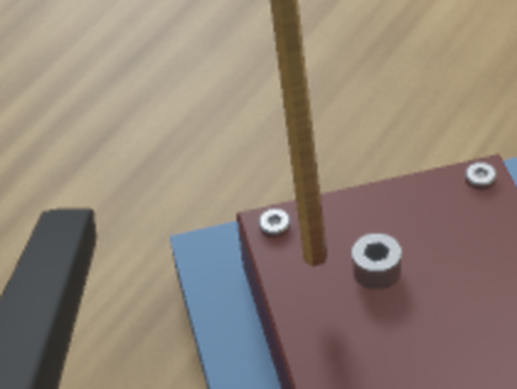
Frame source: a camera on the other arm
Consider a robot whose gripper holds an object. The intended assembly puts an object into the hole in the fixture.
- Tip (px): [315, 260]
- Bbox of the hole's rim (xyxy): [363, 241, 389, 261]
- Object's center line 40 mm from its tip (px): [287, 29]
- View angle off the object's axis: 53°
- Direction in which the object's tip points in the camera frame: [0.09, 0.80, 0.60]
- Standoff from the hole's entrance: 2.1 mm
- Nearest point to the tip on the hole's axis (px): [376, 242]
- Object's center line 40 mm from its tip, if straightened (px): [303, 61]
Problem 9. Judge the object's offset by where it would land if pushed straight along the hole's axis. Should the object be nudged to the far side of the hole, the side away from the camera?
Yes
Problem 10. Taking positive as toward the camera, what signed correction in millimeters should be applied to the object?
-3.1 mm
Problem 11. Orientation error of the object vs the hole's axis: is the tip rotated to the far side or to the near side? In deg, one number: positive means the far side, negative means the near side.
-11
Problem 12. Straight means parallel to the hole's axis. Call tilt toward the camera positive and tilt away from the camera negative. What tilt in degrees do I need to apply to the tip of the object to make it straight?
-11°
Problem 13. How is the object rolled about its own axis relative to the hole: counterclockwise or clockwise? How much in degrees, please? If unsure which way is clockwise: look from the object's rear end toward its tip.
Can't tell exactly from this view: probably between 12° clockwise and 20° counterclockwise. A closer look or another angle would help.
